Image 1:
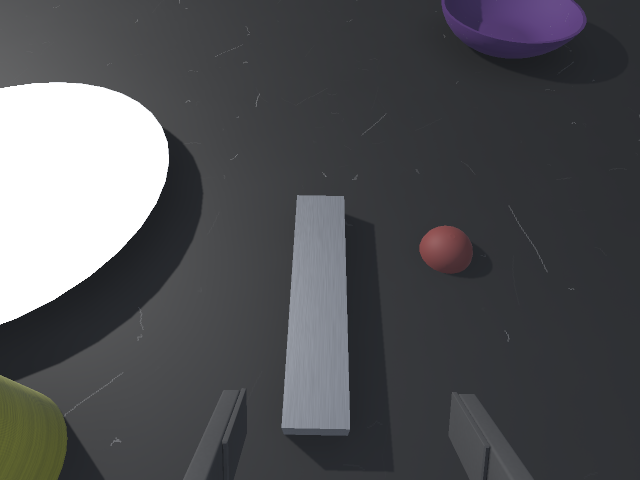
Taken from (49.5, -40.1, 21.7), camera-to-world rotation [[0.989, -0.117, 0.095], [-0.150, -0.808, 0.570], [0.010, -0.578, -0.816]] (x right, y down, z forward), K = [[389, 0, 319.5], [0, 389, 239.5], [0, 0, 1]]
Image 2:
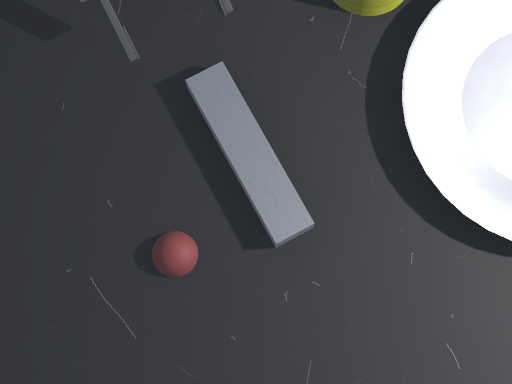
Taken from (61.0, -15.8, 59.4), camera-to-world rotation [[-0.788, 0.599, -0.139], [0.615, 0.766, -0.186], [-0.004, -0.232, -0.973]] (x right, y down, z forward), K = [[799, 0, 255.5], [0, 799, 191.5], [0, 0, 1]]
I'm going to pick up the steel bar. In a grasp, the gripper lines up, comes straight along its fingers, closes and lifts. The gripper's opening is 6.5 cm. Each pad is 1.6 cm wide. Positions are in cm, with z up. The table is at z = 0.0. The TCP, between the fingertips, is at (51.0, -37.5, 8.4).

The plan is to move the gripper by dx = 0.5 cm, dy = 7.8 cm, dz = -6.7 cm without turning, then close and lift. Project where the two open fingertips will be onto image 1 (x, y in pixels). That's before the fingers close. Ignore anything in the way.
(267, 291) and (380, 293)

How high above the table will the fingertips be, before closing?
1.7 cm

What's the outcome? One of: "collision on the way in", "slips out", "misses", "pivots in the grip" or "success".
success

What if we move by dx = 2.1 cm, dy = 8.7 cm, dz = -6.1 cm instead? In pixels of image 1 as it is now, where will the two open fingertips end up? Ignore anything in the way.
(292, 268) and (404, 270)

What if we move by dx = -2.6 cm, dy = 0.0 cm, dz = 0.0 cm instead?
(162, 423) and (369, 426)
